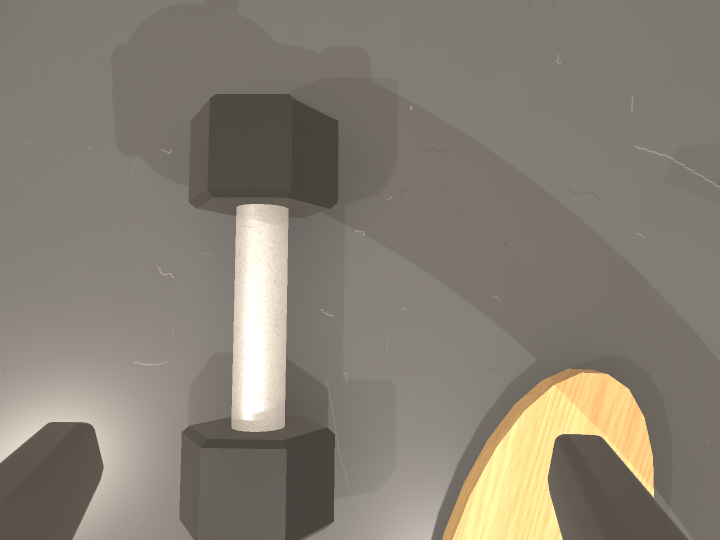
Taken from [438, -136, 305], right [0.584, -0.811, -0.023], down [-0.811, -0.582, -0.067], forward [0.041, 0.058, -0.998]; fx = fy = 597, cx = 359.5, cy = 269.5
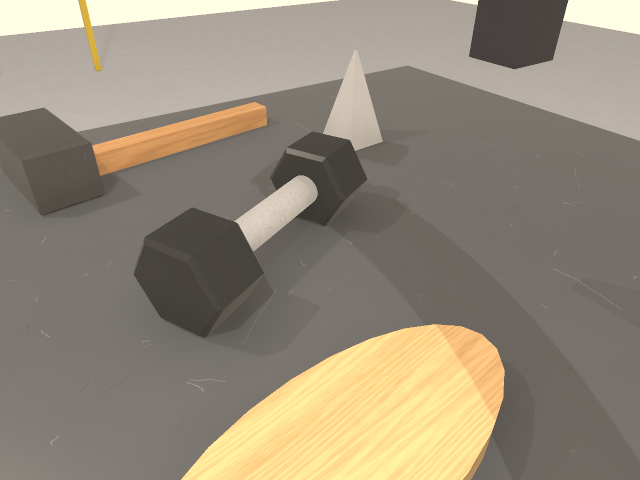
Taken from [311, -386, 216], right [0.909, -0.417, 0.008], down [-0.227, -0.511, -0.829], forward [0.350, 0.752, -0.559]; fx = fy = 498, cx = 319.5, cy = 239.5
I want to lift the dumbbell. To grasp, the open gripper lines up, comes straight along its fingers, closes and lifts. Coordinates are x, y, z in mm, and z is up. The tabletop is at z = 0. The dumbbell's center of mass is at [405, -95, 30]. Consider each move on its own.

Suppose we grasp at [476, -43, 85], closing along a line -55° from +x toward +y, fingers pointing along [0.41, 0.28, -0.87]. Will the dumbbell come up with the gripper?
No.

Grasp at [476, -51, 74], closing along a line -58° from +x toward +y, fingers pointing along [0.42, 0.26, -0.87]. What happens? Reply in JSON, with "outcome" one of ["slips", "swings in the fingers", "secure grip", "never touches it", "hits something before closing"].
{"outcome": "never touches it"}
